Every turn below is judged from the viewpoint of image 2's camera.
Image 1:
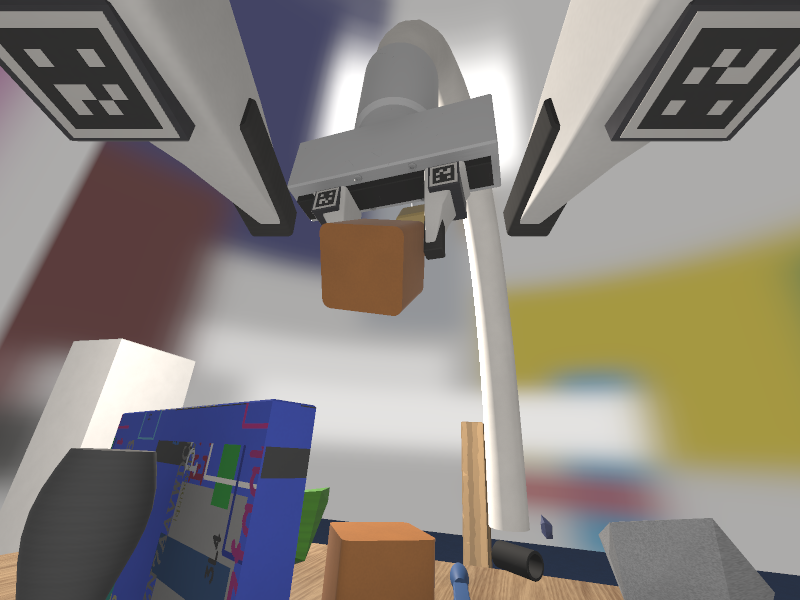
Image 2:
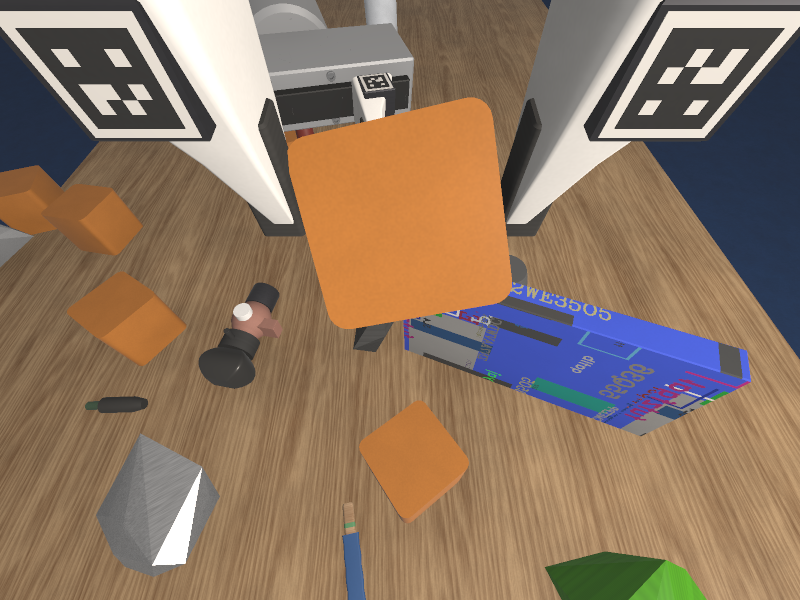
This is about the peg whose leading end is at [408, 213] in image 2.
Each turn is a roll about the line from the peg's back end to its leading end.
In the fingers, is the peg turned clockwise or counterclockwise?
Counterclockwise

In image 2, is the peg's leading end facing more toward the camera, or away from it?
Away
